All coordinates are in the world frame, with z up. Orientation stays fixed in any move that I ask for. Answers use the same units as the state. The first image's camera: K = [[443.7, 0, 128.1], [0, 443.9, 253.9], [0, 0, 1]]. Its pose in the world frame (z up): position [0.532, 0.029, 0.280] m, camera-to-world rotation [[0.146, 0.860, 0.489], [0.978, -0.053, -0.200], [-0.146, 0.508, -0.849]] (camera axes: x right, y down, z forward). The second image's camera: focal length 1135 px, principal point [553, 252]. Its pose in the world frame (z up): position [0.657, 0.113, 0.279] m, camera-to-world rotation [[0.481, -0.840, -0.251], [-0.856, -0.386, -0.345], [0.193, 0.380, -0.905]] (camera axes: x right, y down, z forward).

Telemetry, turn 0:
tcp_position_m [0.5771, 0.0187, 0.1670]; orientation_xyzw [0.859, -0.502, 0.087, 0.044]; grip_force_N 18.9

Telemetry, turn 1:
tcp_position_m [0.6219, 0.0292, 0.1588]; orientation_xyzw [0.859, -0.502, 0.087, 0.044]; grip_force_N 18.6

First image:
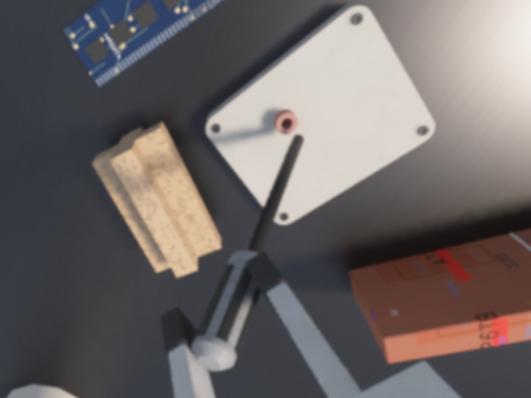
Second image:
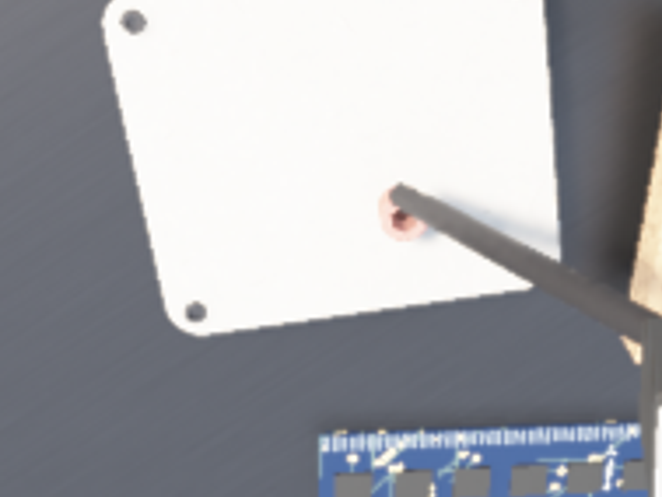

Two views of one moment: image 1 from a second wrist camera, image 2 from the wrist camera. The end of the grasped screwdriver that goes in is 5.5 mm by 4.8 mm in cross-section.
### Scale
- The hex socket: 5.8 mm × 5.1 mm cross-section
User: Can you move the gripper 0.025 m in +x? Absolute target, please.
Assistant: [0.6469, 0.0292, 0.1588]
